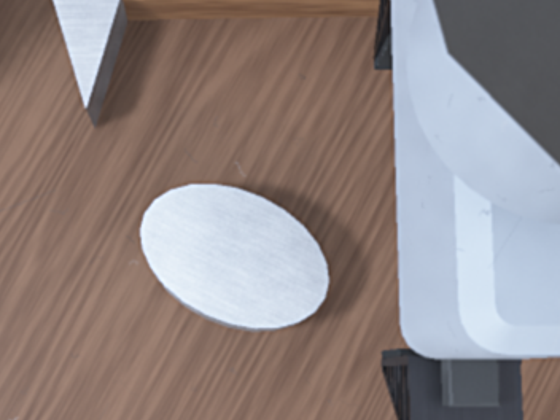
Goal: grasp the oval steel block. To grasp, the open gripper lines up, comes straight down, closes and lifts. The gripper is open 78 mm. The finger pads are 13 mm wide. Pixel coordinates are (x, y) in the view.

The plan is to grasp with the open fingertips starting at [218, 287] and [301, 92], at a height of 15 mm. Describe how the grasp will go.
A finger hits the oval steel block on the way in.
